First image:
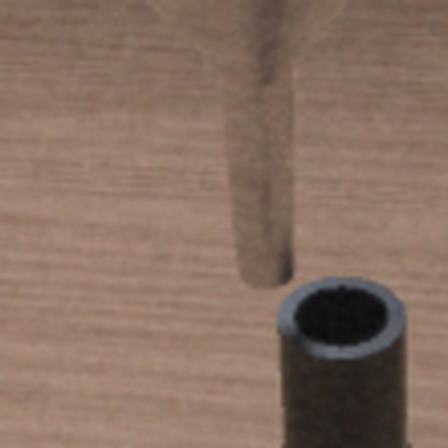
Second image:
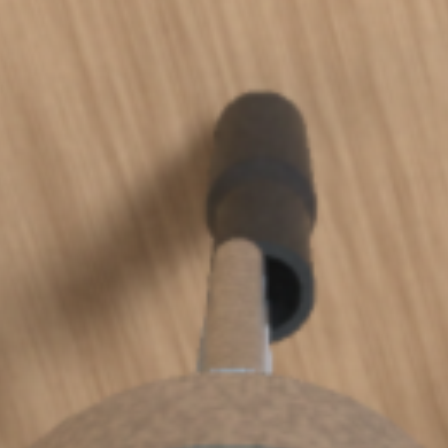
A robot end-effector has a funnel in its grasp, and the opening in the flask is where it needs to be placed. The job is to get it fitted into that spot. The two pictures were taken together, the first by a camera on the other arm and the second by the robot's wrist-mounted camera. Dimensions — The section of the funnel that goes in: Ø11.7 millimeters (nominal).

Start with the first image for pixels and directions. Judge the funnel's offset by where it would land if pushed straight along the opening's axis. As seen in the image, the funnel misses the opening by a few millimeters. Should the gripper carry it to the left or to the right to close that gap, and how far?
To the right, 12 mm

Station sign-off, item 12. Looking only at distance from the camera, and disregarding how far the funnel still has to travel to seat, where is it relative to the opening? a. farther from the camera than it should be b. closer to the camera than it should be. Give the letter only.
a
